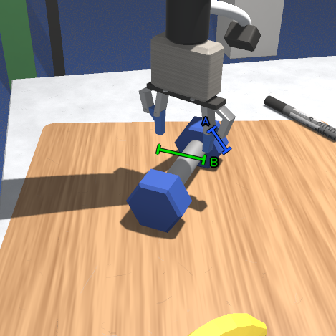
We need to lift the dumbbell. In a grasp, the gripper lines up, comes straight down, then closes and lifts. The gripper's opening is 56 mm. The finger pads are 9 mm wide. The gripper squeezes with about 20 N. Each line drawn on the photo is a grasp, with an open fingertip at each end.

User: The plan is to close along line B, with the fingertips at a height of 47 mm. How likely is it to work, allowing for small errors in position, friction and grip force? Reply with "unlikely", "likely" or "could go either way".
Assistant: unlikely
